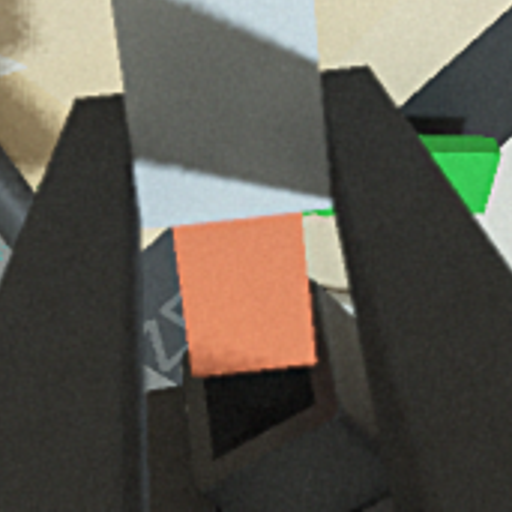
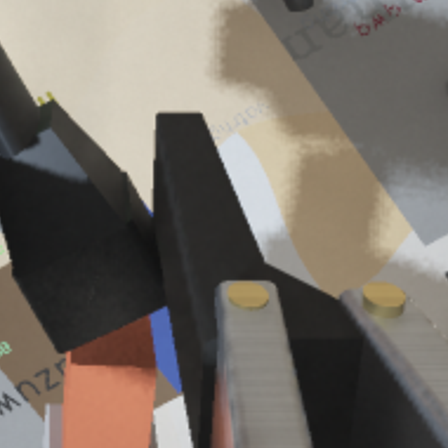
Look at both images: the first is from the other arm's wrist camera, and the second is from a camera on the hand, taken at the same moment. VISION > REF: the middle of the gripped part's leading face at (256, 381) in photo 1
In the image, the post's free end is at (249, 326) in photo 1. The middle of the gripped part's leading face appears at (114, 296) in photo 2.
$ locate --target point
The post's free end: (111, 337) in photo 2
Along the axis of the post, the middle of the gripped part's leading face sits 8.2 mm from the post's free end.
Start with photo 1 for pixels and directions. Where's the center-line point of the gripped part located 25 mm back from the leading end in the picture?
(371, 479)

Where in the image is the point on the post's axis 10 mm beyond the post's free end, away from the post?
(256, 392)

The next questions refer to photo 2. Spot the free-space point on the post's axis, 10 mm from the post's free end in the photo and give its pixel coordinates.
(115, 286)

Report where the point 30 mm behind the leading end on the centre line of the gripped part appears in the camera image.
(26, 140)

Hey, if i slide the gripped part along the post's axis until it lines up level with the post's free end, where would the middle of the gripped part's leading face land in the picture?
(111, 337)

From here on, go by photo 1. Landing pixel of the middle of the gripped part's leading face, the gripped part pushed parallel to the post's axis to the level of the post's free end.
(250, 327)

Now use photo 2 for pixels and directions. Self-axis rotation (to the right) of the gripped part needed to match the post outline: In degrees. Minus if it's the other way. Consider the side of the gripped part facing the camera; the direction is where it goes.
0

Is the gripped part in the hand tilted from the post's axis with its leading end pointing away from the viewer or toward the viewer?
Toward

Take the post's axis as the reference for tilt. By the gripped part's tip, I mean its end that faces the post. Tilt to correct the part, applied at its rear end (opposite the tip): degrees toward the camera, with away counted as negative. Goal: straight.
5°

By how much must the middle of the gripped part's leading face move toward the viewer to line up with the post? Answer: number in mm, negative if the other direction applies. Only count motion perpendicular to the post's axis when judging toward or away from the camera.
0

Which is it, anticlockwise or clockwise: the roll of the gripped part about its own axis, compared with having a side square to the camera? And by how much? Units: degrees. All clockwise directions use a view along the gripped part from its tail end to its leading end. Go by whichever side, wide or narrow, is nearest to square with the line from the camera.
Clockwise, 13°
